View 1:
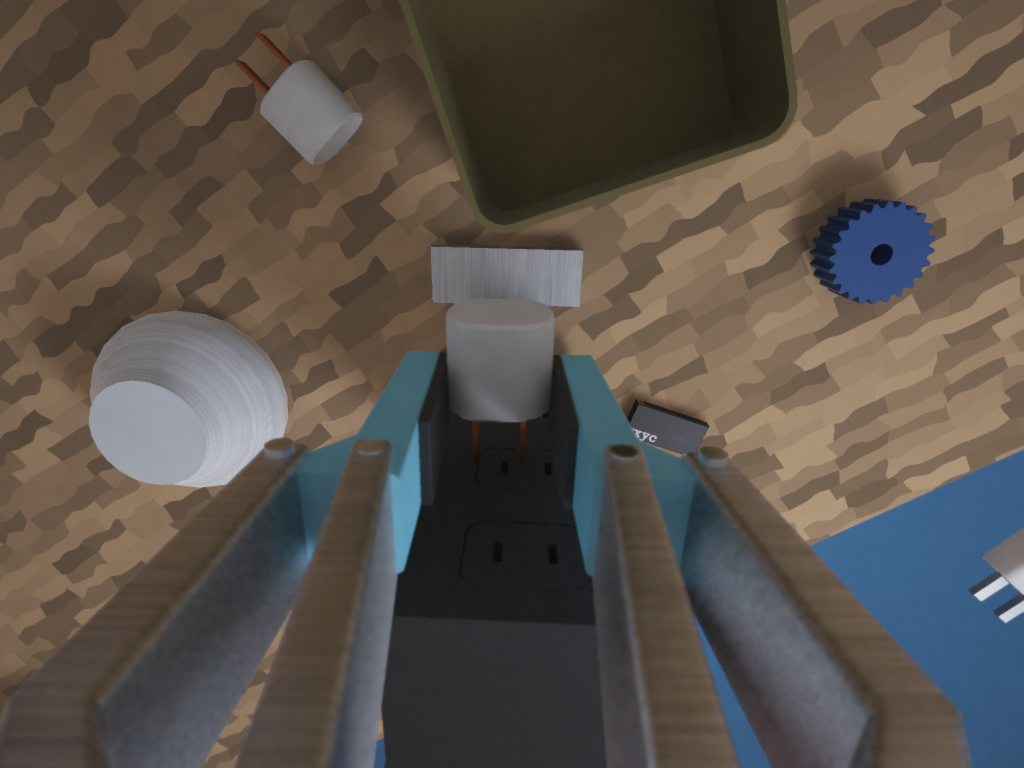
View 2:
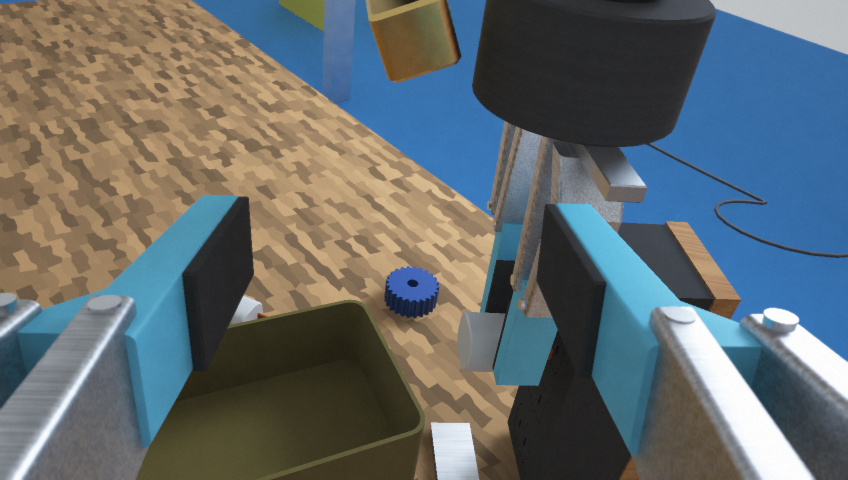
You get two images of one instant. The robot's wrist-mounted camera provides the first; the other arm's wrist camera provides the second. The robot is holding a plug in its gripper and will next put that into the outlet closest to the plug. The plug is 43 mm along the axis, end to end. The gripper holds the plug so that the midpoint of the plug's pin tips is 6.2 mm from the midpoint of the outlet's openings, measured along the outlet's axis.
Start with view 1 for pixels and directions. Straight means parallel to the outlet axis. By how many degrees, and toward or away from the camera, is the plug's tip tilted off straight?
2 degrees, away from the camera.
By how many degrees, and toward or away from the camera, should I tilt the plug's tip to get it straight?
2 degrees, toward the camera.
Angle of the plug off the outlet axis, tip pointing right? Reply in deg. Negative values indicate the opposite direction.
1
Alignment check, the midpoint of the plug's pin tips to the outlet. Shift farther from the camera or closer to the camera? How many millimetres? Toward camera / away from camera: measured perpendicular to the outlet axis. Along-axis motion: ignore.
Farther, 5.7 mm
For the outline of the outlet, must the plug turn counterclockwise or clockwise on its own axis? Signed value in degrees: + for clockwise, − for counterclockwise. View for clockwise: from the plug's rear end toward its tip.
2
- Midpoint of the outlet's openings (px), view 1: (526, 468)
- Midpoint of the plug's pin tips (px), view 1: (499, 458)
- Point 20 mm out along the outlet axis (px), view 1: (529, 405)
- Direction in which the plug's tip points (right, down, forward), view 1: [-0.02, 0.91, 0.41]
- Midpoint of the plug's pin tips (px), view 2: (548, 344)
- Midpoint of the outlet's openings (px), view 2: (553, 341)
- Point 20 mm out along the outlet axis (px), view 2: (515, 340)
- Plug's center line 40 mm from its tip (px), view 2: (468, 341)
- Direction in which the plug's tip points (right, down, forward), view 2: [0.99, 0.06, 0.15]
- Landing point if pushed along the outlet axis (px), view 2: (560, 344)
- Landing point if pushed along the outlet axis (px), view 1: (498, 477)
